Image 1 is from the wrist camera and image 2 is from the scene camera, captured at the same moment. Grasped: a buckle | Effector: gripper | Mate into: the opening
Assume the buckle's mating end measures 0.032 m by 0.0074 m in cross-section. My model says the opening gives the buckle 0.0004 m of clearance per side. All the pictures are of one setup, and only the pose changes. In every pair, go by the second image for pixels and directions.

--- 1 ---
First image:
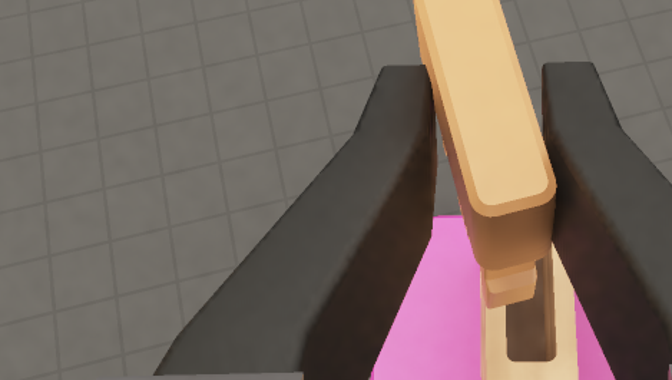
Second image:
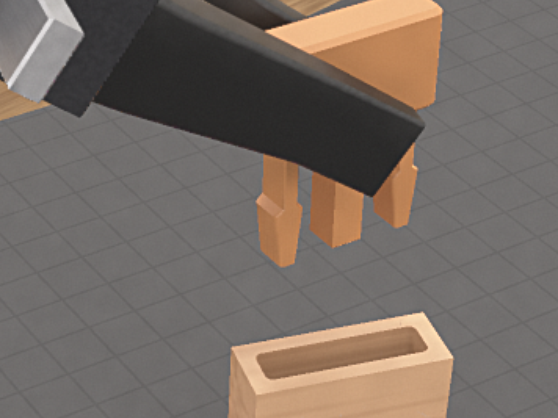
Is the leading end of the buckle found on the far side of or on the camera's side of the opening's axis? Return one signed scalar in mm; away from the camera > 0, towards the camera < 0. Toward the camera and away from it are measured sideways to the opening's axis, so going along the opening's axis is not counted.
+7.0
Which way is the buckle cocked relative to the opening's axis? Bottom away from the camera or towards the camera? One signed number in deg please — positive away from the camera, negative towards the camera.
-2
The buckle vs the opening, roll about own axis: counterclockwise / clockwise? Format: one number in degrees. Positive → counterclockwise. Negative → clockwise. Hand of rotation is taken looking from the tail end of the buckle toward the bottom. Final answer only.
+14
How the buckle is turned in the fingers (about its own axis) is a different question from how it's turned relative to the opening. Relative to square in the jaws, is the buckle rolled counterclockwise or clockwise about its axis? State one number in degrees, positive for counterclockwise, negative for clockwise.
+14

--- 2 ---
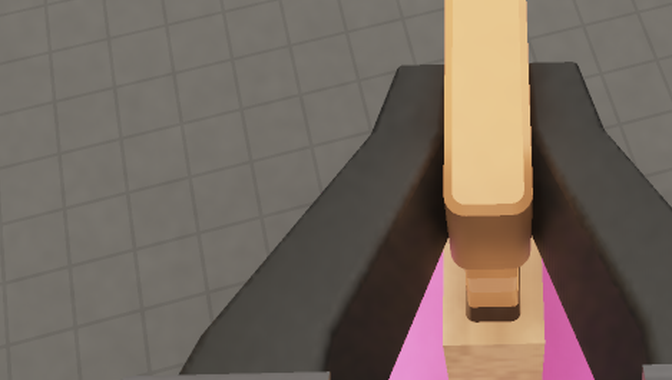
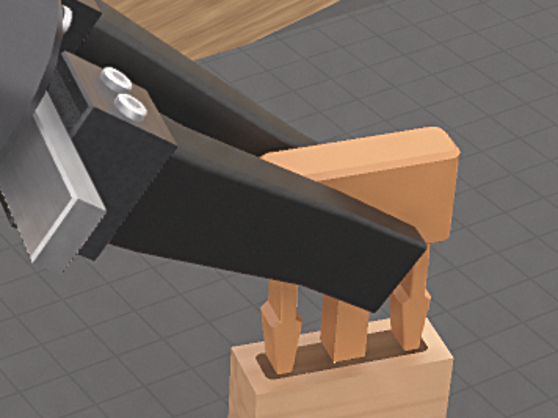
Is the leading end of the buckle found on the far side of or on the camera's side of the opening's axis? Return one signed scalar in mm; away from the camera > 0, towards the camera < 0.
0.0
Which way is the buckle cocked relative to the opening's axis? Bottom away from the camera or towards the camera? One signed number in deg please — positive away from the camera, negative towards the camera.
0
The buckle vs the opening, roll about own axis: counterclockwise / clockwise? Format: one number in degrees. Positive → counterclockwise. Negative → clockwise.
0
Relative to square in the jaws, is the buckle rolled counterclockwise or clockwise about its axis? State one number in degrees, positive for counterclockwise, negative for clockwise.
0

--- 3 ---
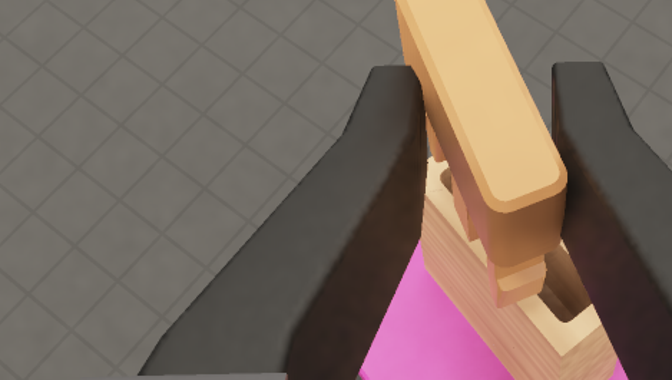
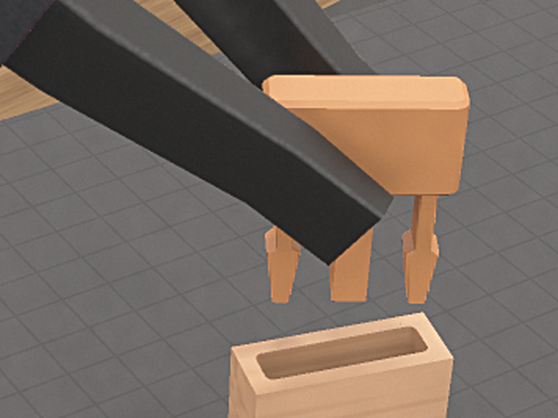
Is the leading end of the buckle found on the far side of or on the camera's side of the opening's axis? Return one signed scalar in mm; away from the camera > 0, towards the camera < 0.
+5.4
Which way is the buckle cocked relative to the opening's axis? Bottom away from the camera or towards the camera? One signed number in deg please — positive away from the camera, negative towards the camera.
0
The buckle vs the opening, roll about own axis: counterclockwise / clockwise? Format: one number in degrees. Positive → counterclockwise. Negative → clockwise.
-17
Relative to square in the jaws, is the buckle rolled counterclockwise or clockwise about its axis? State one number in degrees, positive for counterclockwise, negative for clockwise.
+21

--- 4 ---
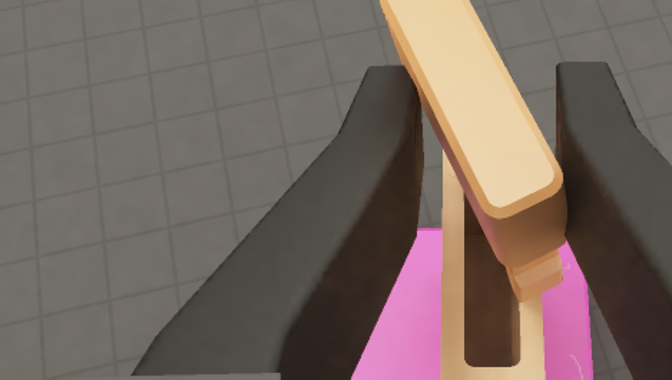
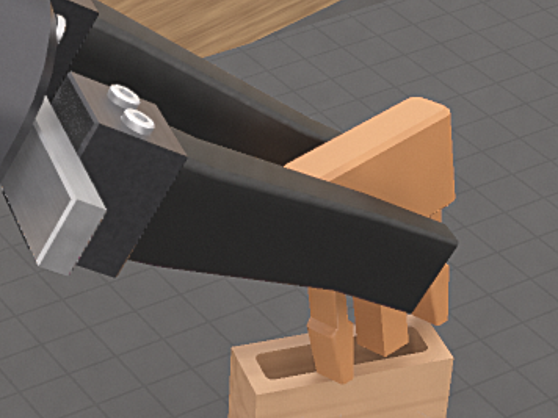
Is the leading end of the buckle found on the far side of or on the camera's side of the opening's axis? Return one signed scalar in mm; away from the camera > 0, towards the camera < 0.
+1.7
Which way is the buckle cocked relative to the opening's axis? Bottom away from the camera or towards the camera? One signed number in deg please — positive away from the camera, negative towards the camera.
-5
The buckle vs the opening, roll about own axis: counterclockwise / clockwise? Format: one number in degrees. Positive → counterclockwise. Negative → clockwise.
+24
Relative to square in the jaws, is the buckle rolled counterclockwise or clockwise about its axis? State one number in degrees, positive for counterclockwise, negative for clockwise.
+24
